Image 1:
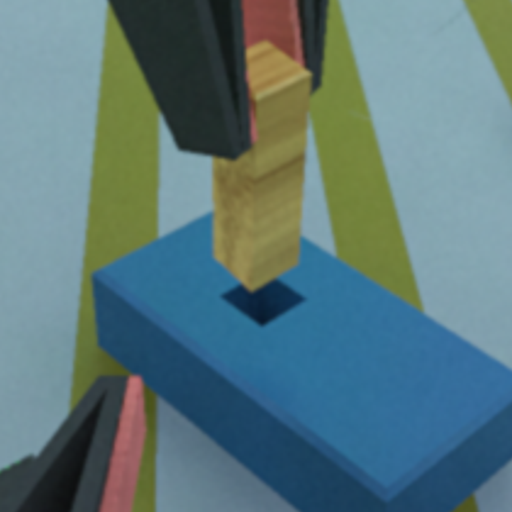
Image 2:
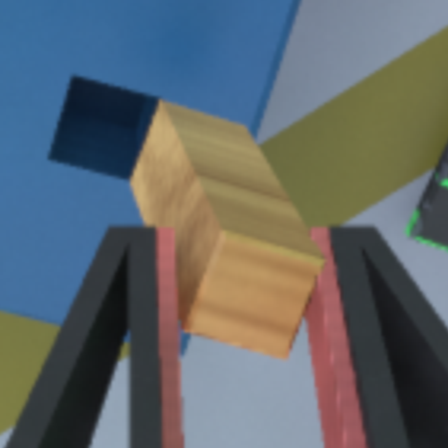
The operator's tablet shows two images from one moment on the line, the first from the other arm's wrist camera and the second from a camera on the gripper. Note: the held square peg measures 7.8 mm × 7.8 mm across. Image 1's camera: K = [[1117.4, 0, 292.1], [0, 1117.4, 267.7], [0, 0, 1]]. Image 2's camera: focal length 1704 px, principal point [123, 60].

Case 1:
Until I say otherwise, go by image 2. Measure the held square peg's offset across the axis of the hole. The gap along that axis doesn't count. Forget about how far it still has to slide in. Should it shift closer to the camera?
No
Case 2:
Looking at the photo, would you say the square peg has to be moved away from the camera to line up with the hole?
Yes
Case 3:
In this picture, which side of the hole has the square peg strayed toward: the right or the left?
It has strayed toward the right.
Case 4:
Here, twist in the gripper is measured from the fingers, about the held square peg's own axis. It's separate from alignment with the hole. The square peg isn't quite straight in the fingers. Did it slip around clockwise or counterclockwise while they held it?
It slipped around clockwise, 20 degrees.
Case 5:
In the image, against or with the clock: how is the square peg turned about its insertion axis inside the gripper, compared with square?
with the clock
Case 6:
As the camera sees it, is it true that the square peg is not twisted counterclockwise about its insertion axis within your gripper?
Yes
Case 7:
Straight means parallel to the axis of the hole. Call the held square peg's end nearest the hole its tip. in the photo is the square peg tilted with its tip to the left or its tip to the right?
left
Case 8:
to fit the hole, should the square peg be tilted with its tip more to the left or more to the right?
right
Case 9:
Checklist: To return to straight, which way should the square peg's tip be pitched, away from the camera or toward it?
The tip should be pitched 4° toward the camera.
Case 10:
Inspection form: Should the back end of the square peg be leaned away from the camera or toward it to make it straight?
The back end should be leaned 4° away from the camera.
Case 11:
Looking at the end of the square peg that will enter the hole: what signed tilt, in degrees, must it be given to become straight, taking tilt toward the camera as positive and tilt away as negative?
4°
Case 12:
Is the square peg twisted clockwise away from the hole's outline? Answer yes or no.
Yes
